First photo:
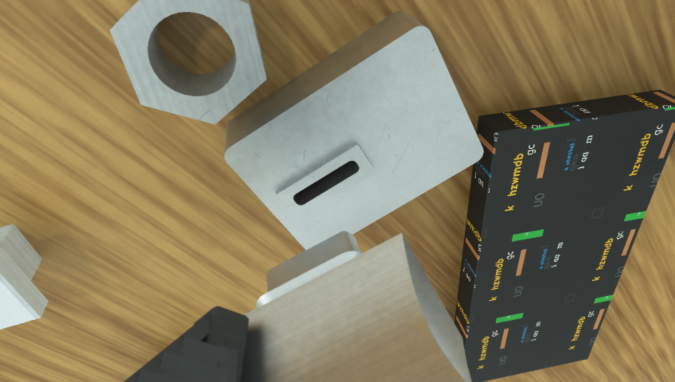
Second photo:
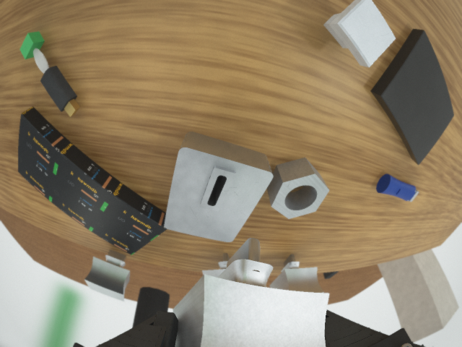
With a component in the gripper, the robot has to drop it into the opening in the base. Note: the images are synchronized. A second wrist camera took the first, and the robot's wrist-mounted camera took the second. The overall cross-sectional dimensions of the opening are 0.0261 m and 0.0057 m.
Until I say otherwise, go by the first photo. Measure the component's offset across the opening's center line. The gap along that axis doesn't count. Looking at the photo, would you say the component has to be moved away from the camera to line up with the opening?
Yes
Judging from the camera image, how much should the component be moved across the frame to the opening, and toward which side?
10 mm toward the right
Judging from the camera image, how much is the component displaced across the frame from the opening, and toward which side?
10 mm toward the left
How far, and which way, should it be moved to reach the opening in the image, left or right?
10 mm right
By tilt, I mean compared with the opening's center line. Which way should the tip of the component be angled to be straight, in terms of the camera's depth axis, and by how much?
Away from the camera, 5°
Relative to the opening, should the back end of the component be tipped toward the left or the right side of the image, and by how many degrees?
Toward the left side, 2 degrees
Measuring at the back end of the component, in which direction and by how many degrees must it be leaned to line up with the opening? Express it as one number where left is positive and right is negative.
+2°
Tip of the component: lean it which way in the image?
Right
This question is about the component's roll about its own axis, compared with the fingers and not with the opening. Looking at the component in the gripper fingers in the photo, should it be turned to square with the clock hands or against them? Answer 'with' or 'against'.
against
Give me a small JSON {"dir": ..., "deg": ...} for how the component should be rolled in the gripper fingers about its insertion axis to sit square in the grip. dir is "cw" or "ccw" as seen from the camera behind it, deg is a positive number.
{"dir": "ccw", "deg": 25}
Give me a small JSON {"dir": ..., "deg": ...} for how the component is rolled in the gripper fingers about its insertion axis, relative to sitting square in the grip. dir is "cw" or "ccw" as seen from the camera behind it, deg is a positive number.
{"dir": "cw", "deg": 25}
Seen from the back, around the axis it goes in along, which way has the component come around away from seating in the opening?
Clockwise
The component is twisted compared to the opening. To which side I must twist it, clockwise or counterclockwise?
Counterclockwise
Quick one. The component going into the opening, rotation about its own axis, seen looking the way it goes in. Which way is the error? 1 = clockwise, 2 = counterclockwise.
1
